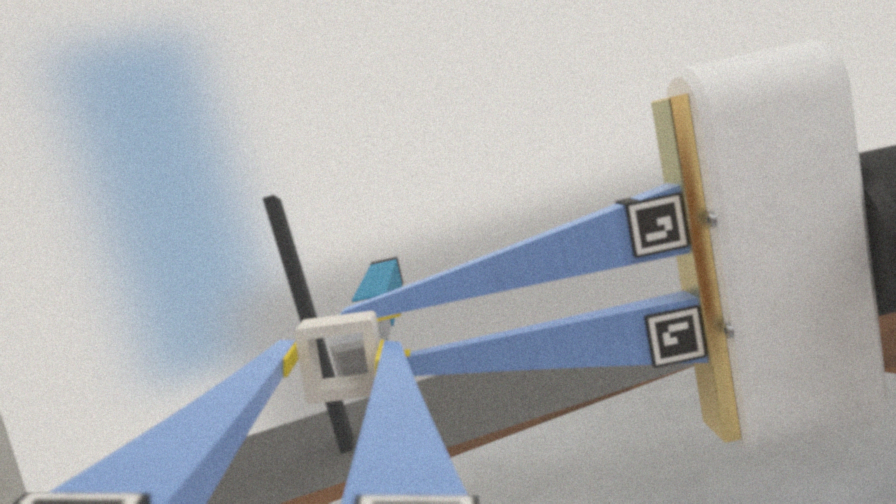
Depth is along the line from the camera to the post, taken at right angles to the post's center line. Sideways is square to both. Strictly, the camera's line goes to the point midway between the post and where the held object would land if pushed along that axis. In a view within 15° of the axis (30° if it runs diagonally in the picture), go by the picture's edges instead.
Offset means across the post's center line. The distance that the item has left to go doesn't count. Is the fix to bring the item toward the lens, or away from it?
Away from the lens, 2.8 mm.
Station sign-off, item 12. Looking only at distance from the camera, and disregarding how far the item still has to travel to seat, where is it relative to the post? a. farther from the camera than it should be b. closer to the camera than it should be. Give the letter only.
b
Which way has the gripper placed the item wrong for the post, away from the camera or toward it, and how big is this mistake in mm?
Toward the camera, 2.8 mm.
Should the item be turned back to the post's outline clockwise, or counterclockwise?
counterclockwise
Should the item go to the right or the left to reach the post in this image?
The right
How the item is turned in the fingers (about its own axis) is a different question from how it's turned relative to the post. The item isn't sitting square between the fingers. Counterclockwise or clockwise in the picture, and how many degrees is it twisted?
Counterclockwise, 8°
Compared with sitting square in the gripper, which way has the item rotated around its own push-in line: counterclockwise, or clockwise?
It has rotated counterclockwise, by 8 degrees.
